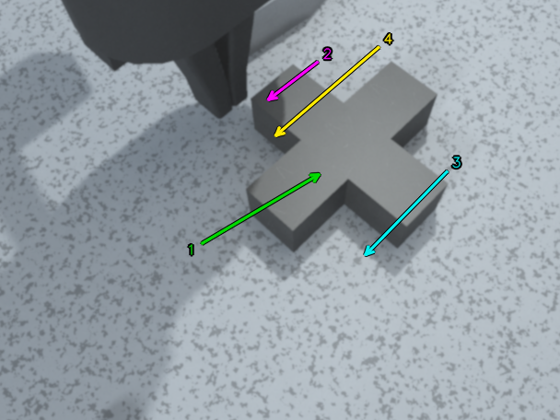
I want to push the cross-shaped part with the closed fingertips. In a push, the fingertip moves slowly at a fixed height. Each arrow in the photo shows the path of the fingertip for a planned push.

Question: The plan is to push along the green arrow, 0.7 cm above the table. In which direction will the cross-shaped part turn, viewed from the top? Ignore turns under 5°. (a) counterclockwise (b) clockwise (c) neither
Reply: c
